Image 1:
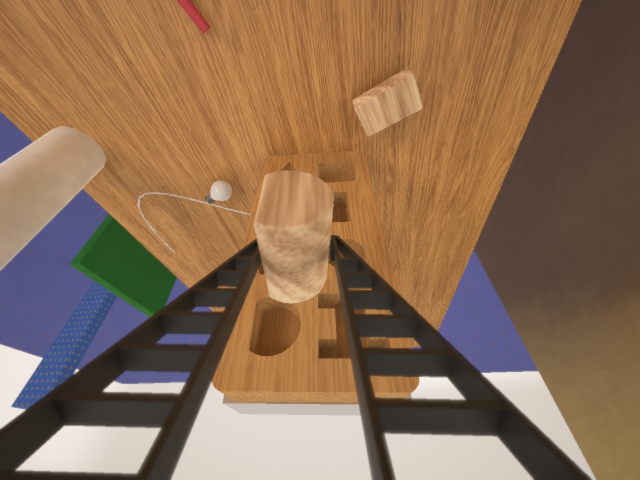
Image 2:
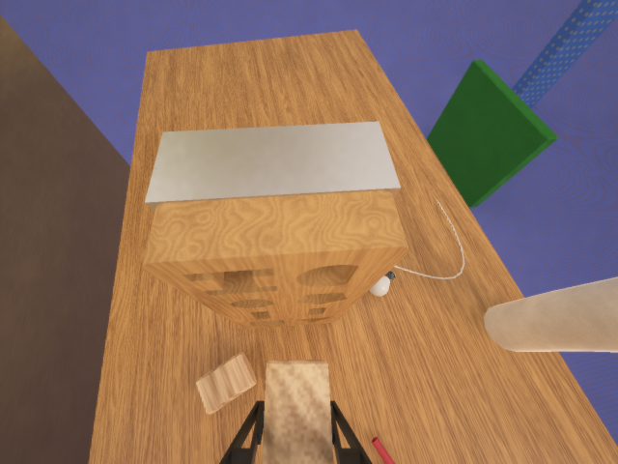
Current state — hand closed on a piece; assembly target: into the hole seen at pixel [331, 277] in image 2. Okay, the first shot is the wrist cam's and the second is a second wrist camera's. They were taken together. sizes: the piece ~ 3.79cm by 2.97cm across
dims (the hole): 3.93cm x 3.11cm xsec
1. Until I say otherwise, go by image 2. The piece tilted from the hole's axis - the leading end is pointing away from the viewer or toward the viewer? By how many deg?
0°

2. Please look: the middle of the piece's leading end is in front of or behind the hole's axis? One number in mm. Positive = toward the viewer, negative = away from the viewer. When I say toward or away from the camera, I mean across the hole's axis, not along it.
-10

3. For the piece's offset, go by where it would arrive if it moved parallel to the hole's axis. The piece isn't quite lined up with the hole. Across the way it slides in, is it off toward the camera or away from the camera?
away

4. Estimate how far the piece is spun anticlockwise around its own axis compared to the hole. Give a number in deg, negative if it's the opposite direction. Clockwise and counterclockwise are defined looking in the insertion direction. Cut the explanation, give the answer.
0
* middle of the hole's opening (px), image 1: (270, 323)
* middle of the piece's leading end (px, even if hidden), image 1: (292, 273)
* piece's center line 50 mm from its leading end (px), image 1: (287, 203)
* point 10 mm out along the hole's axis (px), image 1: (267, 317)
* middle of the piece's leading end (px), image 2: (303, 360)
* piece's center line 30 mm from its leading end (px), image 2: (304, 434)
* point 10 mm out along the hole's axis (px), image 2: (334, 295)
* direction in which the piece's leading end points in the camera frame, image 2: [0.00, -0.89, 0.46]
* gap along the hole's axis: 39 mm
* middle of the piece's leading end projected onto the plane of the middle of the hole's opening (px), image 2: (298, 285)
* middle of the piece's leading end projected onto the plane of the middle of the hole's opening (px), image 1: (299, 305)
